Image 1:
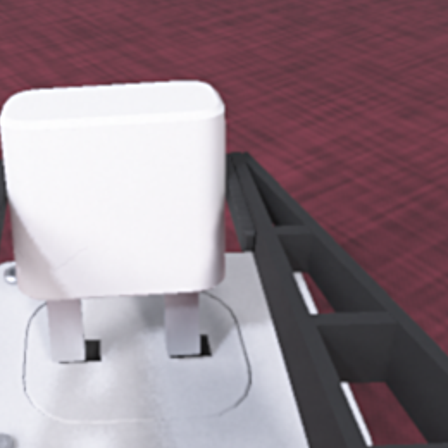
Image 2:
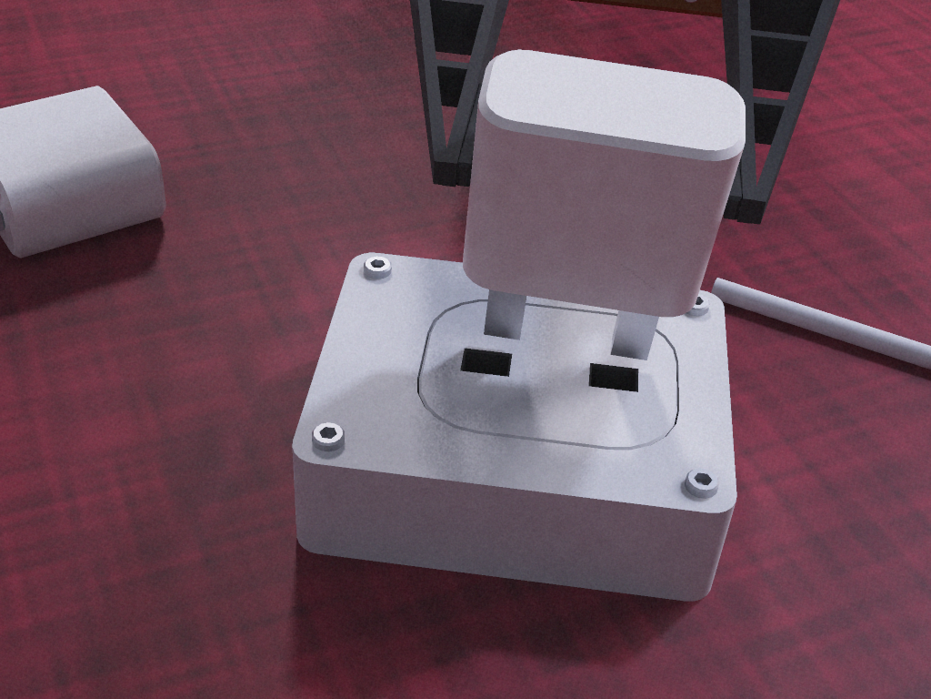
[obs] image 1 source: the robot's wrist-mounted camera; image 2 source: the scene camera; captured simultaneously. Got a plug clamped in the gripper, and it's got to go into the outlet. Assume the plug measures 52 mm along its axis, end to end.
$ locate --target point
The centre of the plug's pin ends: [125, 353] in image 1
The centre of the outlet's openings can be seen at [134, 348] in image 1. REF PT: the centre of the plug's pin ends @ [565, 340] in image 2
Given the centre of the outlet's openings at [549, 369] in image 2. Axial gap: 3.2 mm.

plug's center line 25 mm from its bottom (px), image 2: [586, 236]
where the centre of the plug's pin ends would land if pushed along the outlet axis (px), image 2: [563, 354]
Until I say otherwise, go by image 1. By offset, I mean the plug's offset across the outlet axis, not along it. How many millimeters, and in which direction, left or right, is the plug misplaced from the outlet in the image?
1.8 mm, left
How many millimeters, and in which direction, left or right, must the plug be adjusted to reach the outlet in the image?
1.8 mm, right
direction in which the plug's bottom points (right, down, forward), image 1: [0.06, 0.95, 0.32]
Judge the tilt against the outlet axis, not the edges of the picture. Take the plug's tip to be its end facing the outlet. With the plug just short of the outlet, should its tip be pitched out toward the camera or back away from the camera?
Back away from the camera
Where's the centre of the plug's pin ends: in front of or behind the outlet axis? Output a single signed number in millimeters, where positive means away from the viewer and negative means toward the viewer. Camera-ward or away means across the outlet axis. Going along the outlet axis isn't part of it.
-4.5
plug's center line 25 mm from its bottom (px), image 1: [119, 238]
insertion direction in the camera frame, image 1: [0.02, 0.89, 0.45]
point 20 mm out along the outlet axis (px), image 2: [562, 276]
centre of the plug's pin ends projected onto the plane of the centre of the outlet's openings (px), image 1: [125, 365]
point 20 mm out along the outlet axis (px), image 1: [134, 269]
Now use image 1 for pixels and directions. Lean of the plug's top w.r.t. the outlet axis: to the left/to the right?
left
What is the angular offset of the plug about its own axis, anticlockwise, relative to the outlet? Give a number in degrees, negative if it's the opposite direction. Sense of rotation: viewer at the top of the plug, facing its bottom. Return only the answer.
-1
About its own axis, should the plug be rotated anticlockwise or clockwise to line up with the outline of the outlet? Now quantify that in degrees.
1° anticlockwise
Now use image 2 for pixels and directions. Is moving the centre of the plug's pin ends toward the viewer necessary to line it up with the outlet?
yes
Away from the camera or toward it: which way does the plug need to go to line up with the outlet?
toward
